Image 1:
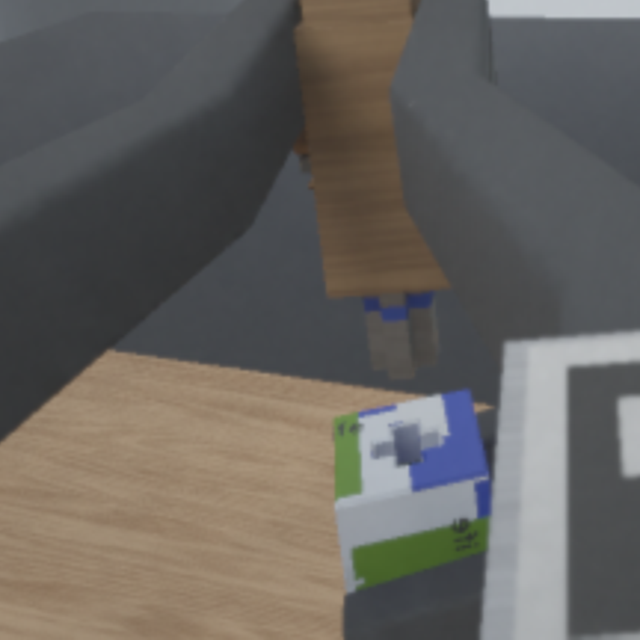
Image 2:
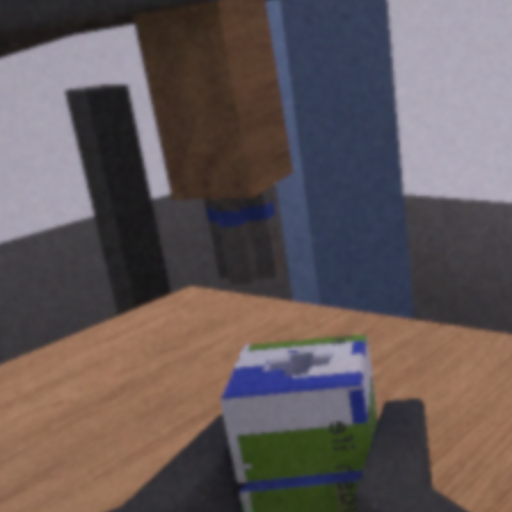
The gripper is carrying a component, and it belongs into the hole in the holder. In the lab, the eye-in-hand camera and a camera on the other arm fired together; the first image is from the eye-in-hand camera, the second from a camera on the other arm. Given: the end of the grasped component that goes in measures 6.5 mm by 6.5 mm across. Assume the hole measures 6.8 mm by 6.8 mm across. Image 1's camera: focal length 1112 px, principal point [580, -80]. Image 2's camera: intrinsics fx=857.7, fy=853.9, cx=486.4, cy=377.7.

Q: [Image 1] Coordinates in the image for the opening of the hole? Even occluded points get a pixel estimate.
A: [407, 442]

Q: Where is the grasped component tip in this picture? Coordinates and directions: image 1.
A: [406, 361]

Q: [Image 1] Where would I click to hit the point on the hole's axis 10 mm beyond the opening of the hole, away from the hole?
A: [396, 354]

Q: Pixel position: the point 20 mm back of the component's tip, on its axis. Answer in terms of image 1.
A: [384, 173]

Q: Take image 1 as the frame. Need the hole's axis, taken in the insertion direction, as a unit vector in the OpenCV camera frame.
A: [0.08, 0.98, 0.18]

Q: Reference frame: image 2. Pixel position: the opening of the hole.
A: [298, 362]

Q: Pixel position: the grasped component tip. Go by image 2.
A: [252, 275]

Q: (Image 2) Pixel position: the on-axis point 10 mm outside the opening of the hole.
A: [284, 278]

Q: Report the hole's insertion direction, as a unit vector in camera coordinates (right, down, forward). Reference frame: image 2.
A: [0.06, 0.91, 0.41]

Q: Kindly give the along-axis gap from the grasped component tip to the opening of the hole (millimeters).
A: 10.9

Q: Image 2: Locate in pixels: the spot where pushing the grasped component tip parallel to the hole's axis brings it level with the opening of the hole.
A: [269, 367]

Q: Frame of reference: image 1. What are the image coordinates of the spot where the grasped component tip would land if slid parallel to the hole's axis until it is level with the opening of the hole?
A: [418, 459]

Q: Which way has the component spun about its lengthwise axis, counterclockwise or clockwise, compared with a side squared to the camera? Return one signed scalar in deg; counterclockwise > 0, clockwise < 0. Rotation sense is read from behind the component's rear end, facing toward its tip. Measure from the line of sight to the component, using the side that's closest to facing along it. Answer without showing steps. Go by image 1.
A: -12.2

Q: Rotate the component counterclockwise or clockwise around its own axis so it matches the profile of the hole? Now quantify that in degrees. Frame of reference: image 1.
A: 12.6° counterclockwise

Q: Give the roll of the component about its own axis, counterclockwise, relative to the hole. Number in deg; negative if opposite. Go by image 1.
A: -12.6

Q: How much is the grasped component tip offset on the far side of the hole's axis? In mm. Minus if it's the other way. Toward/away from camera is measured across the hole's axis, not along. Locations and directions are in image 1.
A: -3.1

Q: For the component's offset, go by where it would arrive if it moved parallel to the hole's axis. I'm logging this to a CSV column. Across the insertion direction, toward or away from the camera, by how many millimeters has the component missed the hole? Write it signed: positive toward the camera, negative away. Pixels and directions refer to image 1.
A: 3.1

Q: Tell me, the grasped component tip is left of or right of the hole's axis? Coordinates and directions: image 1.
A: right

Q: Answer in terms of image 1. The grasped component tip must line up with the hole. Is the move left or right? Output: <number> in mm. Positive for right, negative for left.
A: -0.9

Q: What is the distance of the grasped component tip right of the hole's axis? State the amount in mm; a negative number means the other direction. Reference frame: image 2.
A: -3.2

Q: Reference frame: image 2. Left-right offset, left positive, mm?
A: 3.2 mm
